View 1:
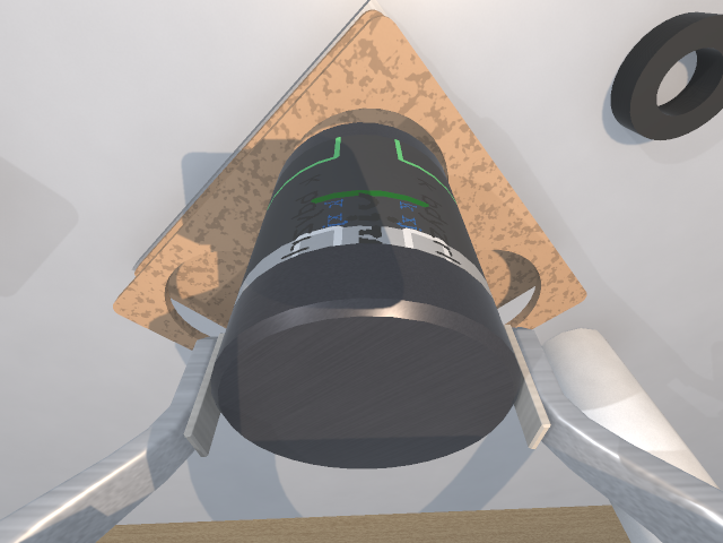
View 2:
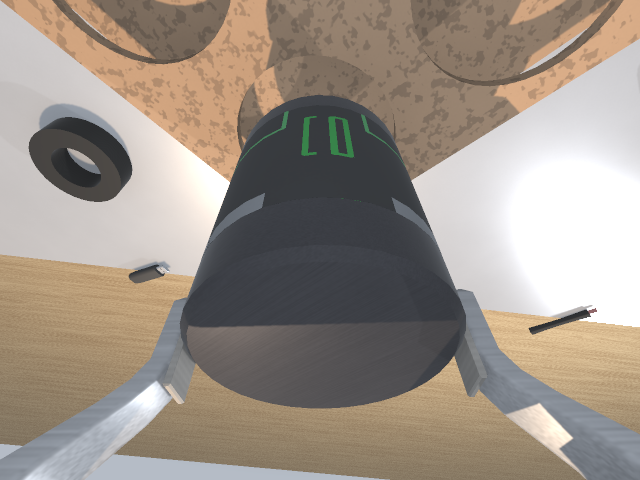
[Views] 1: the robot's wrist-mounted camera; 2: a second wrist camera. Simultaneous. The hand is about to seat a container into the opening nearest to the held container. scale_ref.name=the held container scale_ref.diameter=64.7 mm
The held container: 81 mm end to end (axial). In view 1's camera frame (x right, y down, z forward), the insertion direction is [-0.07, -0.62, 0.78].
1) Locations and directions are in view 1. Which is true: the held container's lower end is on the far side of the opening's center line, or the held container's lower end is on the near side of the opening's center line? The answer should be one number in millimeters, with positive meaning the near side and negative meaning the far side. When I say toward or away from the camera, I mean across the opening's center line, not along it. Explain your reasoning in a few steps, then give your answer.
View 1: leading end at [362, 207], opening at [366, 195]
View 2: leading end at [320, 174], opening at [315, 142]
Let g be the gap along the axis, d the offset away from view 1's camera, and s the offset to the right in view 1
s ≈ -2.4 mm
In view 1 it looks 4.1 mm out along the axis: 0.46 g + 0.89 d + 0.01 s = 4.1
In view 2 it looks 12.4 mm out along the axis: 0.47 g - 0.85 d + 0.25 s = 12.4
Solving: g = 18.6 mm, d = -5.0 mm
Answer: 5.0
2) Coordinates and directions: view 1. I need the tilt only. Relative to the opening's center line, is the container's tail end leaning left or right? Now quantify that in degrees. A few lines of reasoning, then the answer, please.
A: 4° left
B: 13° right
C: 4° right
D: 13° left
Leading end at [362, 207]
50 mm back along its center line: [364, 304]
If it were straight, that would be at [375, 297]
The difference has a component of 13.0 px left
At about 3.66 px/mm, that's 13.0 / 3.66 = 3.6 mm
Its tail end leans asin(3.6 / 50) = 4° that way, so its leading end points right
Answer: A
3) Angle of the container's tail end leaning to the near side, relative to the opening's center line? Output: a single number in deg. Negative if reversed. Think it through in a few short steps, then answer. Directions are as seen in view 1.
Leading end at [362, 207]
50 mm back along its center line: [364, 304]
If it were straight, that would be at [375, 297]
The difference has a component of 5.5 px to the far side
At about 2.68 px/mm, that's 5.5 / 2.68 = 2.1 mm
Its tail end leans asin(2.1 / 50) = 2° that way, so its leading end points to the near side
Answer: -2
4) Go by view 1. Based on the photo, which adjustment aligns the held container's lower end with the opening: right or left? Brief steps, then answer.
Leading end at [362, 207], opening at [366, 195]
Gap along the axis ≈ 18.6 mm
Pushed straight in, it lands at [359, 185]
Its miss has a component of 5.6 px left
Scale that way ≈ 2.38 px/mm
Offset = 5.6 / 2.38 = 2.4 mm
Answer: Right
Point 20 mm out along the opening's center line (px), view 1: [370, 219]
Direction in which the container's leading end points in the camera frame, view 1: [-0.01, -0.66, 0.75]
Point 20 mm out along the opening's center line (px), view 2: [312, 166]
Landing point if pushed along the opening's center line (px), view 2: [322, 151]
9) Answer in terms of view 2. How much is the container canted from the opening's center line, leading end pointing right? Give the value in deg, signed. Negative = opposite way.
-3
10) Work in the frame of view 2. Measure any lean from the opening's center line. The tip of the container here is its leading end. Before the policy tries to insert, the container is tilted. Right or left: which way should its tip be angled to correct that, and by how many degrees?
Right, 3 degrees
